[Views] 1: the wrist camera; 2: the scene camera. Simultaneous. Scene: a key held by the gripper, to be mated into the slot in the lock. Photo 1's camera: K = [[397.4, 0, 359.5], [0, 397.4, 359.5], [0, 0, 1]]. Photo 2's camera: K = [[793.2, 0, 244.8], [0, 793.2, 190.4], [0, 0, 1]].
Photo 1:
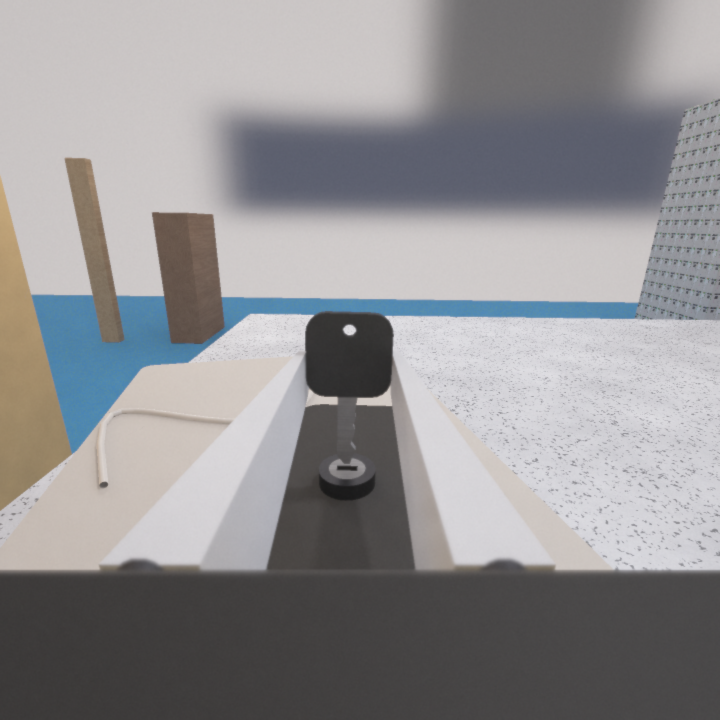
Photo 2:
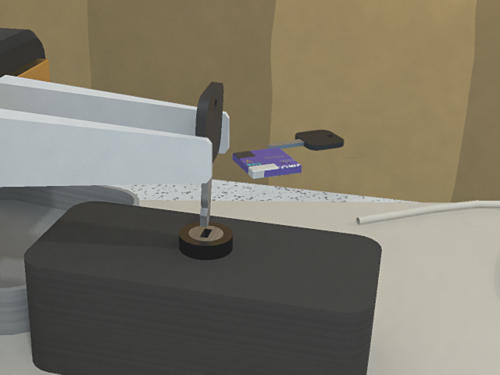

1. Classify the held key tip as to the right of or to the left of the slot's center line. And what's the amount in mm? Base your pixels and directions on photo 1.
0.0 mm
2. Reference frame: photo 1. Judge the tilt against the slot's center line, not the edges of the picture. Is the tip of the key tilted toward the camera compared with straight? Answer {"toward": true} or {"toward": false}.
{"toward": true}
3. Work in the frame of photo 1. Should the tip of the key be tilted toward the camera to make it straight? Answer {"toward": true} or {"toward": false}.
{"toward": false}
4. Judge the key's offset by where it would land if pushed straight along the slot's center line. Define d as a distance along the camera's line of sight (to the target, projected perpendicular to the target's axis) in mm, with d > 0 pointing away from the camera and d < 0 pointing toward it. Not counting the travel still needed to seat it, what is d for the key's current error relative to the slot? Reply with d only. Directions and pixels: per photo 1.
-0.8
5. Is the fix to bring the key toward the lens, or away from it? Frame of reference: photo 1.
Away from the lens, 0.8 mm.
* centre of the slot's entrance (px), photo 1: (347, 468)
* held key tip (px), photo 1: (347, 461)
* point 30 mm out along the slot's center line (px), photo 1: (347, 390)
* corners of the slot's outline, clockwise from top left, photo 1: (337, 465), (357, 466), (357, 471), (336, 470)
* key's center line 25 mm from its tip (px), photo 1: (348, 395)
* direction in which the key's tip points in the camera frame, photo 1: [-0.03, 0.96, 0.29]
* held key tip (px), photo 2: (204, 225)
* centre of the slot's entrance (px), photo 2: (206, 233)
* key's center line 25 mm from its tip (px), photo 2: (207, 163)
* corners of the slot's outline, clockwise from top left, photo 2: (204, 228), (212, 229), (207, 238), (199, 237)
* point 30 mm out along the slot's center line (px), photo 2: (207, 158)
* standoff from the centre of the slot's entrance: 3.1 mm
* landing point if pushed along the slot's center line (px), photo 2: (204, 233)
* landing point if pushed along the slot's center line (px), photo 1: (347, 469)
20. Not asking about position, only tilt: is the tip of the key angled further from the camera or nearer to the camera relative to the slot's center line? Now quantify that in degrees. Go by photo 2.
1° further
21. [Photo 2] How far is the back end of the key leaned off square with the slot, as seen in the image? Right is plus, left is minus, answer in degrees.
2°
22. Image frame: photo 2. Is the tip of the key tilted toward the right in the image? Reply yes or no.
no
